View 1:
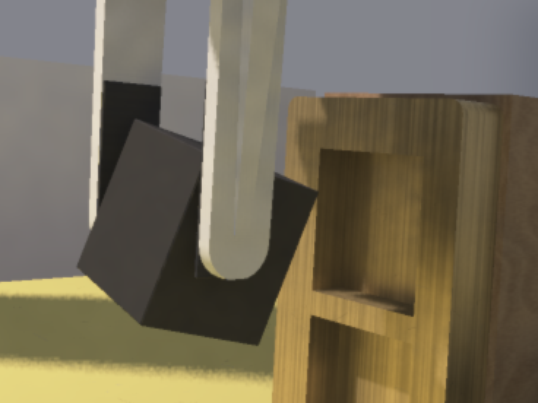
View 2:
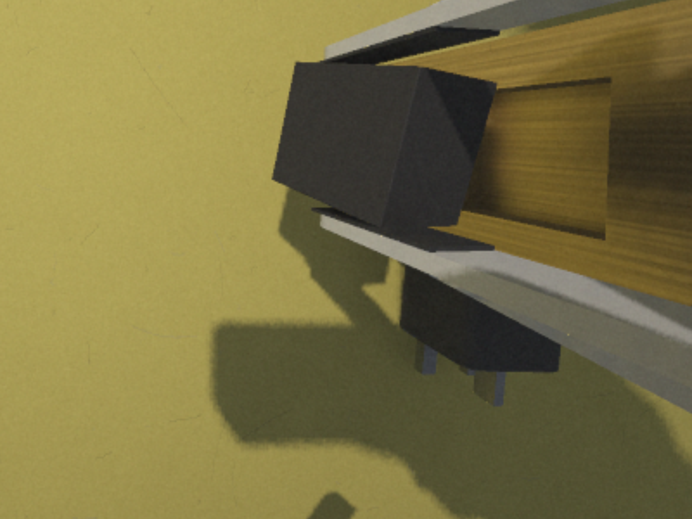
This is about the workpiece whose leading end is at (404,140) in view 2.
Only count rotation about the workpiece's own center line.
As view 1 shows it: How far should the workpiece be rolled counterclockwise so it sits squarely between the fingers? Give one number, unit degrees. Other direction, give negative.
11
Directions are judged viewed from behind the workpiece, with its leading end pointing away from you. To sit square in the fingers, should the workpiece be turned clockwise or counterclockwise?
Counterclockwise
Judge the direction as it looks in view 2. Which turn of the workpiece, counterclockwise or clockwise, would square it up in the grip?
Counterclockwise
